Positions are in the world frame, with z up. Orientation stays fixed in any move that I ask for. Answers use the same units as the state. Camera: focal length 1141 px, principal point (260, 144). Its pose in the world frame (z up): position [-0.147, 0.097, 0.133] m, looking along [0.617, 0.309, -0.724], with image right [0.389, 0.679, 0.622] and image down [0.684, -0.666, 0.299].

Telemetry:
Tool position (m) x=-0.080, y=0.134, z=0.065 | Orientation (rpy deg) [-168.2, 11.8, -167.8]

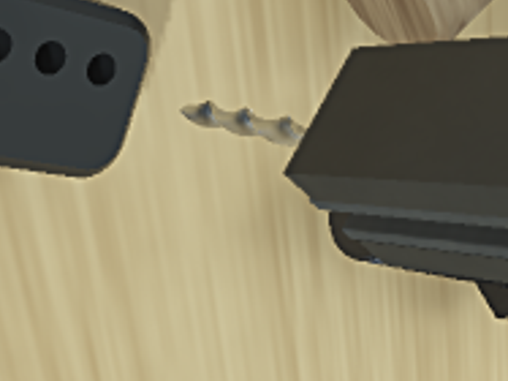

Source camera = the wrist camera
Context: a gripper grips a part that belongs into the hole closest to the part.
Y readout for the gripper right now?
0.134 m
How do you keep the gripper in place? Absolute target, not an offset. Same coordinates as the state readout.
x=-0.080, y=0.134, z=0.065
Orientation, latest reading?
[-168.2, 11.8, -167.8]
